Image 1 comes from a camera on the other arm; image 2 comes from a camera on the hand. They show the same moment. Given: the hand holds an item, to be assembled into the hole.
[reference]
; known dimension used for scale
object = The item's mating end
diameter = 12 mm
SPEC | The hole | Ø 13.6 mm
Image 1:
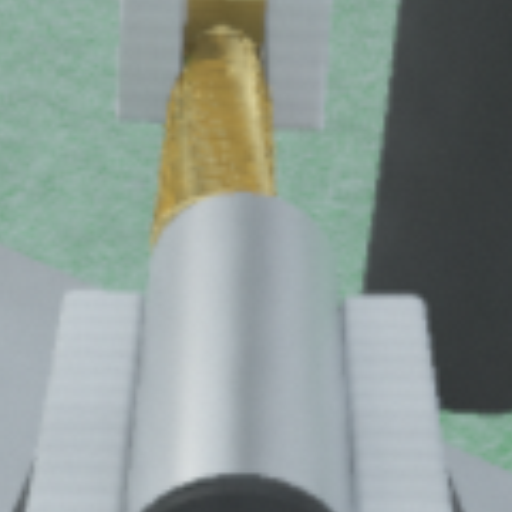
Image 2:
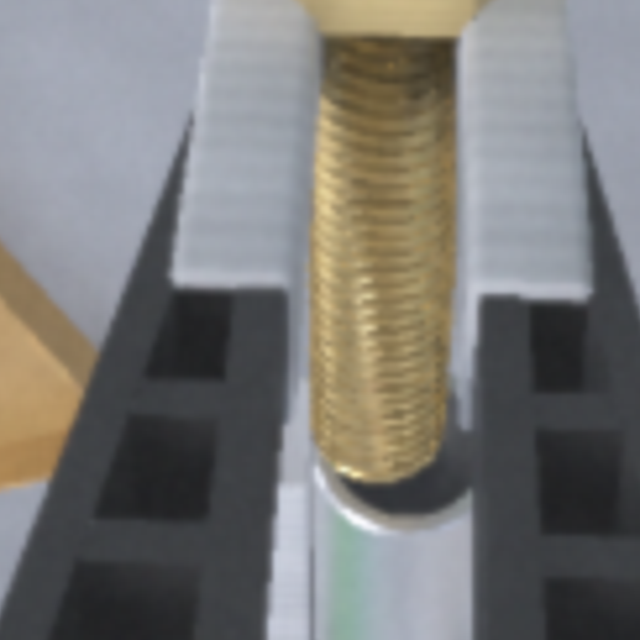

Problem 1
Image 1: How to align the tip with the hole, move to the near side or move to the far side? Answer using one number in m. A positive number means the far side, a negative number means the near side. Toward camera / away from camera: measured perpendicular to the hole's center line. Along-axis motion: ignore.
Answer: -0.0001
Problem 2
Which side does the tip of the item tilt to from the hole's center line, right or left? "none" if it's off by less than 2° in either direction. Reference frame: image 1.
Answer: none
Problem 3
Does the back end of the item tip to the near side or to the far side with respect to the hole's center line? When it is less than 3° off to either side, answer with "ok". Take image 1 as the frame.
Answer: far side
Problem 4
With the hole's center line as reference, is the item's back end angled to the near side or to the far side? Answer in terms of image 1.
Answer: far side
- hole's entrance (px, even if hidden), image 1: [243, 273]
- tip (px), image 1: [213, 255]
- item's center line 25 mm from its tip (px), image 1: [217, 165]
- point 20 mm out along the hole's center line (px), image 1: [245, 172]
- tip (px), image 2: [377, 426]
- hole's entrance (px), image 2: [407, 445]
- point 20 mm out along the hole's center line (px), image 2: [414, 333]
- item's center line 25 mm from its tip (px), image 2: [383, 243]
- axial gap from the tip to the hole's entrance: 0.0033 m
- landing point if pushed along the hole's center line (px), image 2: [376, 443]
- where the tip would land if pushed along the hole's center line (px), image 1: [213, 273]
